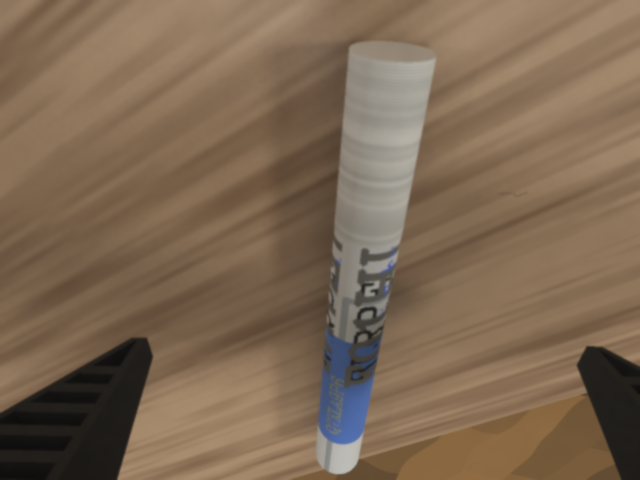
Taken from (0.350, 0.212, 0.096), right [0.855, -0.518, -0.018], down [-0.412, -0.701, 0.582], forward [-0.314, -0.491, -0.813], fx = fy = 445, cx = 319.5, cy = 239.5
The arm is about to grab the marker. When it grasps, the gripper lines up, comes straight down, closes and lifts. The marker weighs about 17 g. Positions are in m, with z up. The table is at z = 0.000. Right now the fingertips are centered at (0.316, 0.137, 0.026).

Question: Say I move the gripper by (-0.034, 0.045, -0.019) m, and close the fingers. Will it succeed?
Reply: No.

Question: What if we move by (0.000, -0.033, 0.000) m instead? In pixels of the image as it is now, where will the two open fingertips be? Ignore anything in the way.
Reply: (236, 418) and (609, 426)
